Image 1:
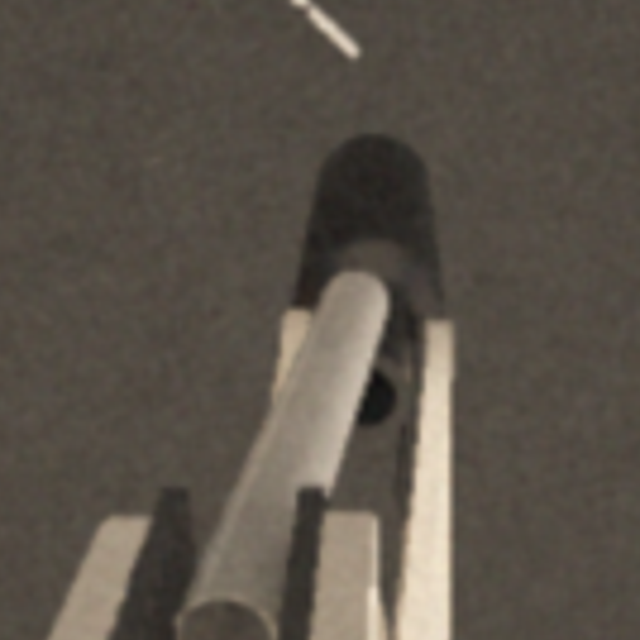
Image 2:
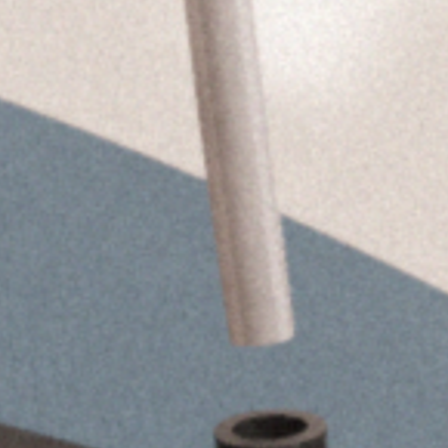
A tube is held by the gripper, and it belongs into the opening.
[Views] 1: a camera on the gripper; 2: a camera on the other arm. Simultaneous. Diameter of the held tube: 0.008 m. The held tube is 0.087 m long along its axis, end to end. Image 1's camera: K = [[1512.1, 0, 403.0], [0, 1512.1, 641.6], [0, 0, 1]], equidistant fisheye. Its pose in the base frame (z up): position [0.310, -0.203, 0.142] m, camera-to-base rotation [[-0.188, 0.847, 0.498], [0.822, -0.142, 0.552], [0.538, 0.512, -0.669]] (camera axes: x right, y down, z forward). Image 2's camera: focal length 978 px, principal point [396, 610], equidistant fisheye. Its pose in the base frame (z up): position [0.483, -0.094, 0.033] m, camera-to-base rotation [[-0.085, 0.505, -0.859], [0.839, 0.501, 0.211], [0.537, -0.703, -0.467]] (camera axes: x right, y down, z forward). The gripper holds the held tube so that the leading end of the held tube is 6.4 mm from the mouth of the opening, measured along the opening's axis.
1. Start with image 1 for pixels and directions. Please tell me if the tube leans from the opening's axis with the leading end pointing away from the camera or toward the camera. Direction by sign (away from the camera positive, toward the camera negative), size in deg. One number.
1
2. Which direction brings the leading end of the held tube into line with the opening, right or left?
Right
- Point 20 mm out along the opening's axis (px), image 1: [362, 458]
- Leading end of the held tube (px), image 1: [355, 302]
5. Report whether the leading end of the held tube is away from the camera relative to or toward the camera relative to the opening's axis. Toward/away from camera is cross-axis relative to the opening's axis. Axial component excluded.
Toward
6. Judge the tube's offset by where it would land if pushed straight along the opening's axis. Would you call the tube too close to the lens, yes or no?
Yes
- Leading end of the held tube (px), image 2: [262, 337]
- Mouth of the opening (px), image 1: [364, 397]
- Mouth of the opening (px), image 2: [270, 427]
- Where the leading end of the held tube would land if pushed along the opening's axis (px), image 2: [264, 386]
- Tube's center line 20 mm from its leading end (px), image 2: [240, 178]
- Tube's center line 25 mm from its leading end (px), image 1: [330, 366]
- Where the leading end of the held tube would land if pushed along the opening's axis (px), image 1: [356, 287]
